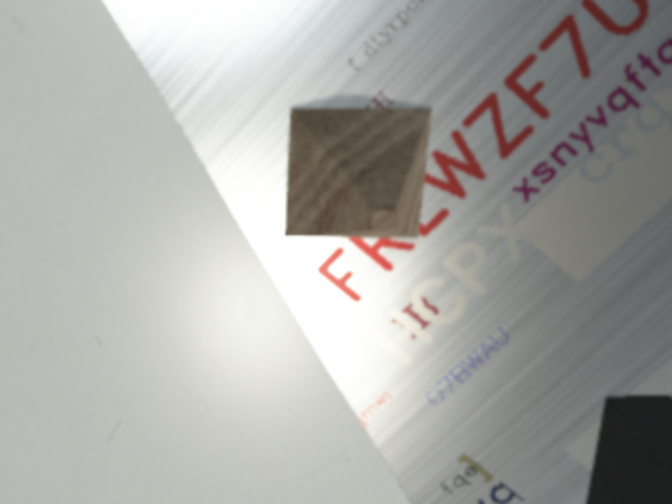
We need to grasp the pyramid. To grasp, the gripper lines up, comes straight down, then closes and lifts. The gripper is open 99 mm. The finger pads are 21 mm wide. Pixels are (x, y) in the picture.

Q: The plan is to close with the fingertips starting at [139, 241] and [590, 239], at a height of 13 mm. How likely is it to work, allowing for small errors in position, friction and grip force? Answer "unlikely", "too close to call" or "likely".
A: too close to call
